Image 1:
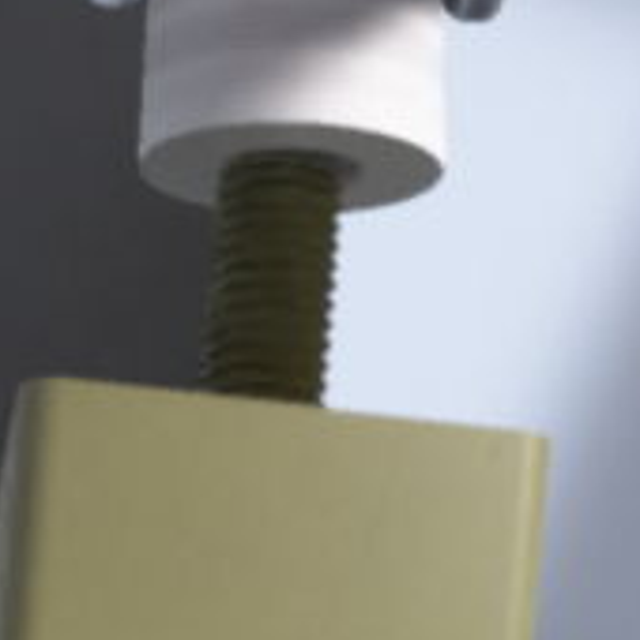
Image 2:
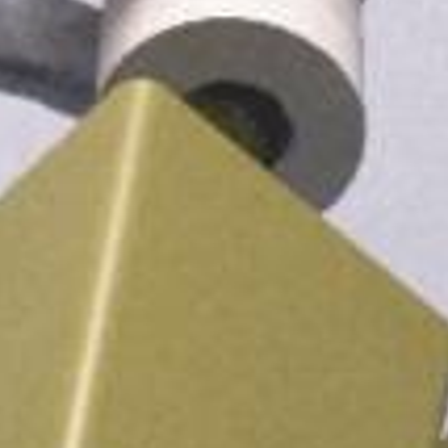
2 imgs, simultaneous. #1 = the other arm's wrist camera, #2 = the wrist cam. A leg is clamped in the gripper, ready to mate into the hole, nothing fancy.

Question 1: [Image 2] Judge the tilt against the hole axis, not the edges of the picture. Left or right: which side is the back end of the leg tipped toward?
Left
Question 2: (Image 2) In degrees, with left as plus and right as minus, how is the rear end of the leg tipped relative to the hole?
+6°
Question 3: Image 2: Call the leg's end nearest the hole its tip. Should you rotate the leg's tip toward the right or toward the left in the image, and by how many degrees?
Toward the left, 6°
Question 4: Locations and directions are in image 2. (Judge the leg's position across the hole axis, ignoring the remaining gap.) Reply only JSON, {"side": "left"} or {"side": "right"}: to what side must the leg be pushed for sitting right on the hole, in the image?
{"side": "right"}
